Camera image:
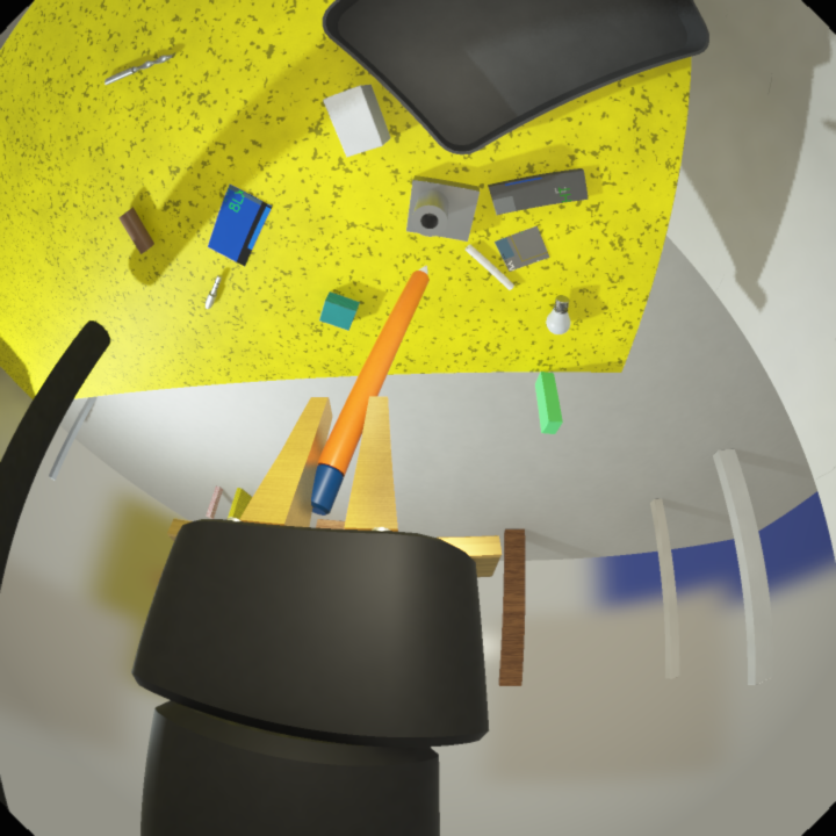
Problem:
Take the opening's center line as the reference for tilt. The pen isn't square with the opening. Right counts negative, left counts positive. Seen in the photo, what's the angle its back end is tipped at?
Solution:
10°
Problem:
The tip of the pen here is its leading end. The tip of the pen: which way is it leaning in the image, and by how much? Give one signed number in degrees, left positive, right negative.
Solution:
-10°
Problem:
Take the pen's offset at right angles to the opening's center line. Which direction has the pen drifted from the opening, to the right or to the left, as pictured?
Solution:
It has drifted to the right.
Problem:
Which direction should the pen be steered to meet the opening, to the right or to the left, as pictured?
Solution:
It should be steered to the left.
